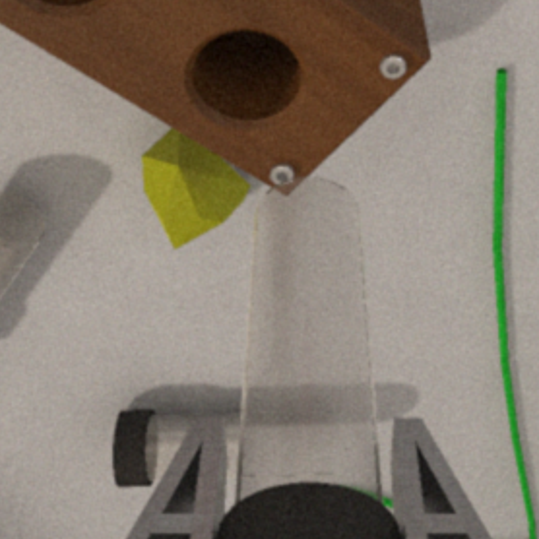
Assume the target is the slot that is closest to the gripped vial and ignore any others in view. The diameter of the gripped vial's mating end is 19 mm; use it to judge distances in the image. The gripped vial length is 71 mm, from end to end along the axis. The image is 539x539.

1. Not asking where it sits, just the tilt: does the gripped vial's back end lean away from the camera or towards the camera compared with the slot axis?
towards

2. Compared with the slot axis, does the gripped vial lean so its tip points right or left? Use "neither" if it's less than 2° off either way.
neither

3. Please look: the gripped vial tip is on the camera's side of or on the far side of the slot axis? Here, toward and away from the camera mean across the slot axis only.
far side

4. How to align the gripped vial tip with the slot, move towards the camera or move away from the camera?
towards
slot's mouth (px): (246,80)
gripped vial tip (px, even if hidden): (308,215)
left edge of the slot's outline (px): (191,78)
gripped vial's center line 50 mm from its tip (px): (308,461)
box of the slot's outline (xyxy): [191, 34, 301, 124]
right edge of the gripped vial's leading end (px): (355,217)
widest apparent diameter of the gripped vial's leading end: 96 px
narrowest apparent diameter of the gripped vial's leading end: 73 px
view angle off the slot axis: 35°
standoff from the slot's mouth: 30.4 mm
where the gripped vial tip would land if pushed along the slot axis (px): (308,113)
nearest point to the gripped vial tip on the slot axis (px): (237,180)
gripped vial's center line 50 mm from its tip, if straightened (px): (307,468)
